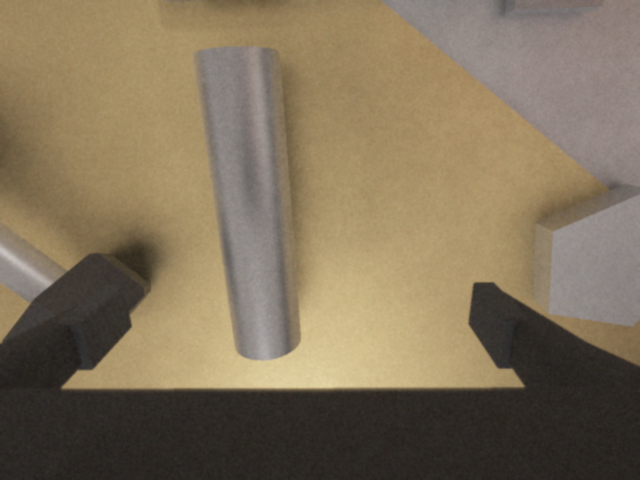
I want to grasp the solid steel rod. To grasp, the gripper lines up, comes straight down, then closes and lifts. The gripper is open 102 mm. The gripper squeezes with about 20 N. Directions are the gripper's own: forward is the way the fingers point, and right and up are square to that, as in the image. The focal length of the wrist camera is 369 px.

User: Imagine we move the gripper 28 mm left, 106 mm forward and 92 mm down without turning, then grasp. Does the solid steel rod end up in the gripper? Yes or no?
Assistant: No

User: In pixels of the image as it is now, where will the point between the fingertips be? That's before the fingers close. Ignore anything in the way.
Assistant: [273, 350]

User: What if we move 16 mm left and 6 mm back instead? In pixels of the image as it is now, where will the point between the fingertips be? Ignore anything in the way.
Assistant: [240, 316]

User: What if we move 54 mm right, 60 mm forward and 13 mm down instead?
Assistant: [425, 263]

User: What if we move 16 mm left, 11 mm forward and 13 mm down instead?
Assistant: [253, 323]

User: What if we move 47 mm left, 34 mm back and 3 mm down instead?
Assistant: [69, 395]

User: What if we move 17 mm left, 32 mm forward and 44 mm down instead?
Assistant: [266, 361]

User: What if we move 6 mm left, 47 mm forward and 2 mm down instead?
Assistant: [291, 253]
